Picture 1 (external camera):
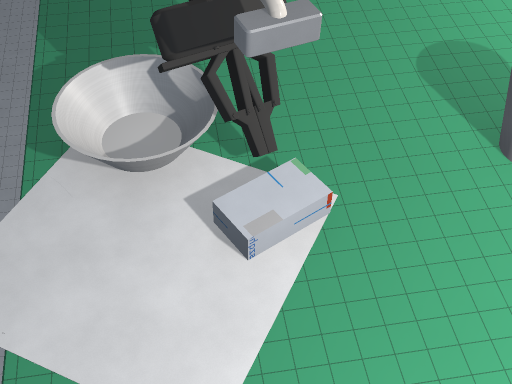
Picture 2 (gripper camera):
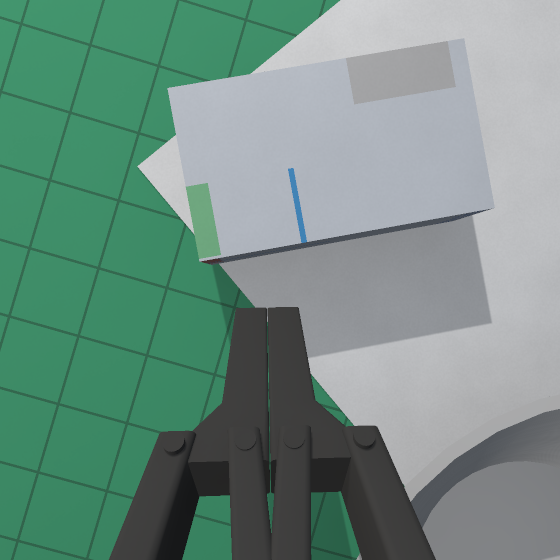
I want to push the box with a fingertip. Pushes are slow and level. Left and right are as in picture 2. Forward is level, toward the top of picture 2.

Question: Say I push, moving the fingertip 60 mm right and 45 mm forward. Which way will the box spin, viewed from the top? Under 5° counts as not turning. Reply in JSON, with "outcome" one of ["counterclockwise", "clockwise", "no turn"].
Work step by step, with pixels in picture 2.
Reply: The push goes from (267, 329) to (464, 180).
In picture 2, it goes mostly right.
The center of mass is at (326, 161). Projected to the push's height, it's at (330, 153).
The push's line passes below the center of mass.
Pushing right, below the center of mass, turns it counterclockwise.
Answer: {"outcome": "counterclockwise"}

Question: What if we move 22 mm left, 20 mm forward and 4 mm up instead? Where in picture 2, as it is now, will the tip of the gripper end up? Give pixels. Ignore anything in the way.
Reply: (193, 263)

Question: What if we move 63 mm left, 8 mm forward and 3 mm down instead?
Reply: (60, 301)

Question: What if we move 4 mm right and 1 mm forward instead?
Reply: (279, 325)

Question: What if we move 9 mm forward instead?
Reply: (267, 299)

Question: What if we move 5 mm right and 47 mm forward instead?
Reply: (284, 174)
